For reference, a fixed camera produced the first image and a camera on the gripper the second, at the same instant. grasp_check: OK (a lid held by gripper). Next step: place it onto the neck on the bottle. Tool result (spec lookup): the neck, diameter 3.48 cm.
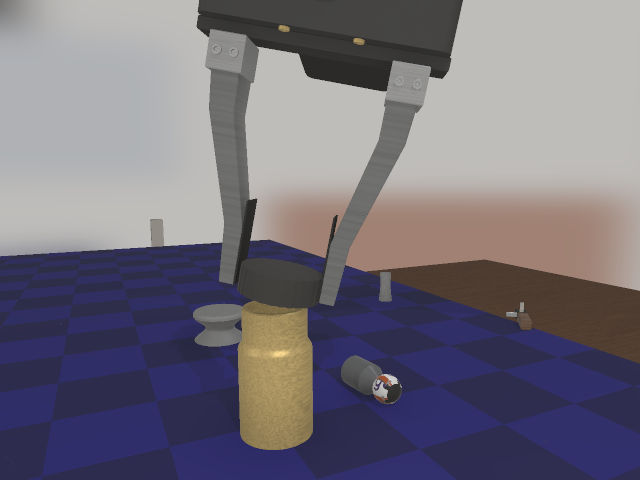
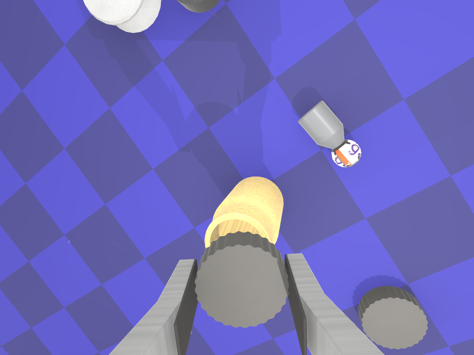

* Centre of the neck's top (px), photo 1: (274, 306)
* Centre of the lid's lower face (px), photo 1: (278, 294)
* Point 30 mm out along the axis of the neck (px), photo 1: (273, 249)
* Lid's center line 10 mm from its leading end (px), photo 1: (281, 275)
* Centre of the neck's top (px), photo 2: (236, 245)
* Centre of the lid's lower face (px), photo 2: (241, 270)
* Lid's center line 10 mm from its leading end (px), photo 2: (241, 283)
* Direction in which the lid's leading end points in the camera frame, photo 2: [0.02, -0.23, 0.97]
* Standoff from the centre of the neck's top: 8.5 mm
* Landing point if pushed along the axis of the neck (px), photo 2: (245, 261)
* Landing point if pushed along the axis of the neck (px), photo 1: (278, 310)
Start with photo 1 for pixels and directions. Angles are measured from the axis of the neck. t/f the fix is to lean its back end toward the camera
false
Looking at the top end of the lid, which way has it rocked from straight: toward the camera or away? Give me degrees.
Toward the camera, 2.8°
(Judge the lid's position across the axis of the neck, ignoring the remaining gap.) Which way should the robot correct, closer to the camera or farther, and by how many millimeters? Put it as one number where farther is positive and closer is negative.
+9.7 mm
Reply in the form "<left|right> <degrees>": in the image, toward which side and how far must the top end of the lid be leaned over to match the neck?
left 10.9
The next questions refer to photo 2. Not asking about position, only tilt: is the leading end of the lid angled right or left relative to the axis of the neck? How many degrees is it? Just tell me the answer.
Left, 10.5 degrees
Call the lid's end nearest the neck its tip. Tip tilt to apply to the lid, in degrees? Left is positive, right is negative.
-10.5°
